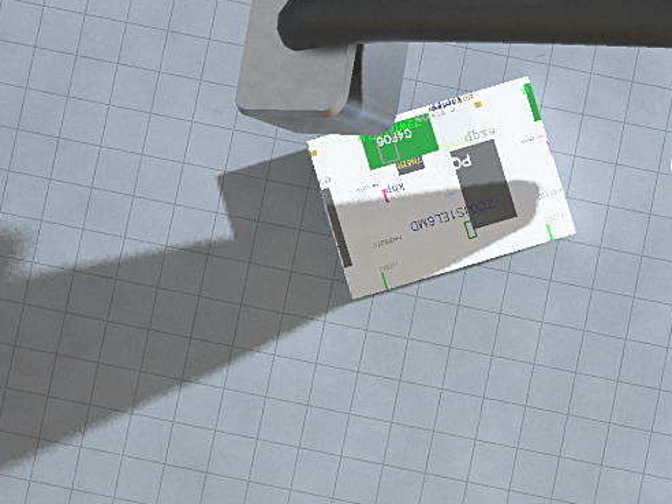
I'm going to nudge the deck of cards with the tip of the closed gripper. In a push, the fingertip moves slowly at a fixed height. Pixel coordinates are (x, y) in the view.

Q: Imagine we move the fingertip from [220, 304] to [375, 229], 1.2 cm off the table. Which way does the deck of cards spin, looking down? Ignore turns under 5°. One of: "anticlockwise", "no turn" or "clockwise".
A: no turn
